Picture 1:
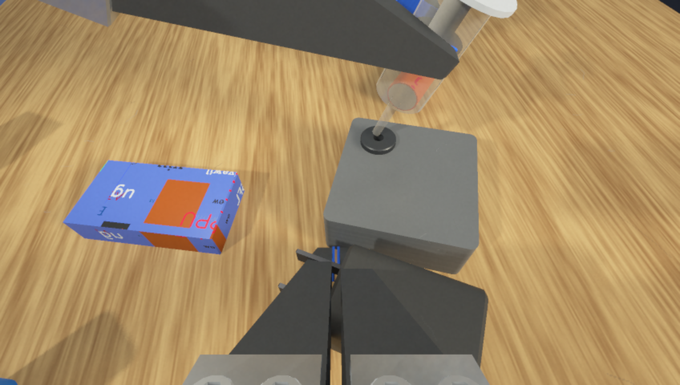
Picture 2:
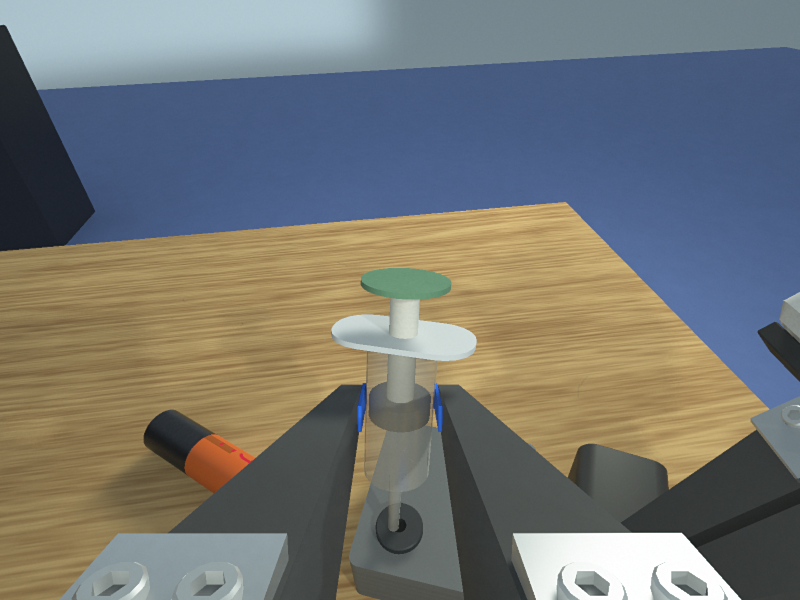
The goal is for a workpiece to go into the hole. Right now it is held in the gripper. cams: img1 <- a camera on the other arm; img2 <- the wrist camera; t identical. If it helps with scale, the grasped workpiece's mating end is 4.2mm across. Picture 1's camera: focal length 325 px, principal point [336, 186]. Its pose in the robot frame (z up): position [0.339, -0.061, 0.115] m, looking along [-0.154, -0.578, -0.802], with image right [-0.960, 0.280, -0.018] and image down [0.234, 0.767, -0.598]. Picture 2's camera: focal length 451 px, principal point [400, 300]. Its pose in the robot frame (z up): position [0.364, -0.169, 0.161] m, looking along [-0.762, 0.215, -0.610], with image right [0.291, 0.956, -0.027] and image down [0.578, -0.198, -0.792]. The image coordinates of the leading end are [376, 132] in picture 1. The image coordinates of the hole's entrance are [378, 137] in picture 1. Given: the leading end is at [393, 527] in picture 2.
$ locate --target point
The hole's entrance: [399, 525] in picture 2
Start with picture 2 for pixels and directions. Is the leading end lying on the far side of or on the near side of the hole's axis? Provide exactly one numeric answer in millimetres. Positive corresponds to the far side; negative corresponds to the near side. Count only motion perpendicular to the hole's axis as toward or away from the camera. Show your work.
Picture 2: leading end at [393, 527], hole at [399, 525]
Picture 1: leading end at [376, 132], hole at [378, 137]
Let g be the gap along the axis, d the offset away from picture 2's camera, and s the offset to the right in picture 2
s ≈ -1.9 mm
In picture 2 it looks -0.4 mm out along the axis: 0.44 g + 0.9 d + 0.01 s = -0.4
In picture 1 it looks 1.8 mm out along the axis: 0.71 g + 0.15 d - 0.68 s = 1.8
Solving: g = 0.9 mm, d = -0.9 mm
Answer: -0.9

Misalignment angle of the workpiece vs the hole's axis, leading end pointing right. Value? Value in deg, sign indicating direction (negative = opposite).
-5

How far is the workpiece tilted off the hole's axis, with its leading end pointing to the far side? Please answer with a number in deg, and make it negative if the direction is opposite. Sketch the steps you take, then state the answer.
If it were straight, the workpiece would be seen about 26° from end-on
It's seen about 44° from end-on
Its rear end leans 44 - 26 = 18° to the far side, so its leading end points to the near side
Answer: -18
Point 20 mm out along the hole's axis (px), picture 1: [383, 99]
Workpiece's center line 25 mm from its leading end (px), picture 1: [403, 89]
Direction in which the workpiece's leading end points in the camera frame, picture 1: [-0.30, 0.51, 0.81]
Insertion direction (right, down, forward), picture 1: [0.02, 0.60, 0.80]
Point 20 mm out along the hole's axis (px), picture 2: [397, 492]
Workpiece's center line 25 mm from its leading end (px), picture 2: [396, 461]
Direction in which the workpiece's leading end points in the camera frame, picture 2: [-0.05, 0.95, 0.32]
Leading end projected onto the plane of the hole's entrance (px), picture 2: [393, 528]
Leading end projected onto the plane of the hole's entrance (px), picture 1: [375, 134]
